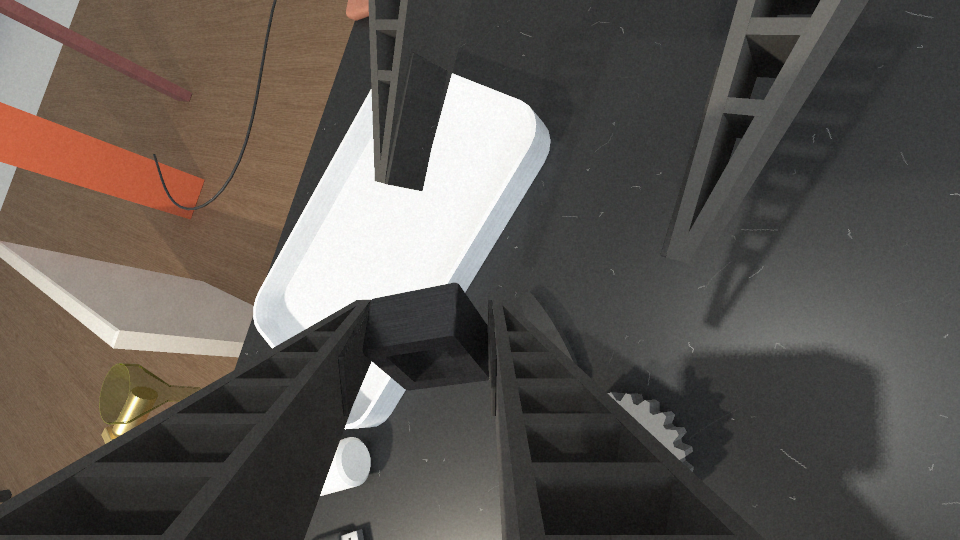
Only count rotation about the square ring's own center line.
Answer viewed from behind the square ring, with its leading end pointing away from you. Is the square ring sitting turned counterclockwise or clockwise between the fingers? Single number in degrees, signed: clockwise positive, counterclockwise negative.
-21
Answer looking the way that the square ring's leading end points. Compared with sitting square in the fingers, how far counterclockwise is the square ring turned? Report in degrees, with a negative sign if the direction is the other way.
21
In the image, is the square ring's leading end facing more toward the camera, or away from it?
Away
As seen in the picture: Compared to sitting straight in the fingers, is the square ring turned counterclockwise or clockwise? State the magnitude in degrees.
21° counterclockwise
